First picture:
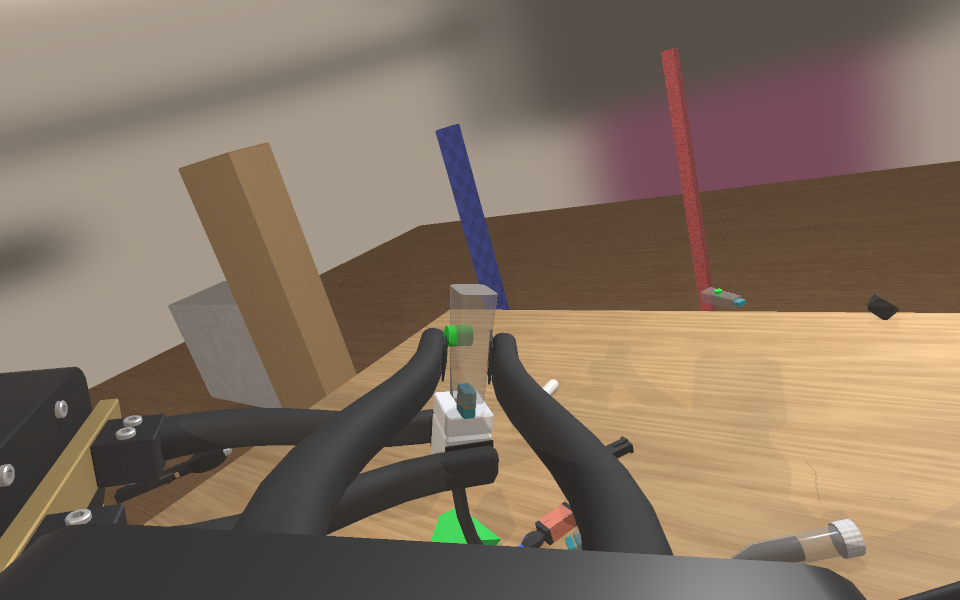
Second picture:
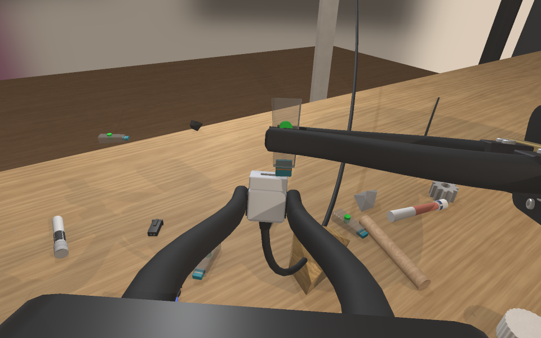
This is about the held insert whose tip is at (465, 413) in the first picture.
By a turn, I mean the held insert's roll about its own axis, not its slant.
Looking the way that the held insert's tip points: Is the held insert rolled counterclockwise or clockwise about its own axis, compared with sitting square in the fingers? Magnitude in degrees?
18° counterclockwise
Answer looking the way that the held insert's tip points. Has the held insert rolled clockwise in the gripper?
no
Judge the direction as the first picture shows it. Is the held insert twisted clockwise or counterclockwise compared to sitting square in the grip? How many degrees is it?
18° counterclockwise
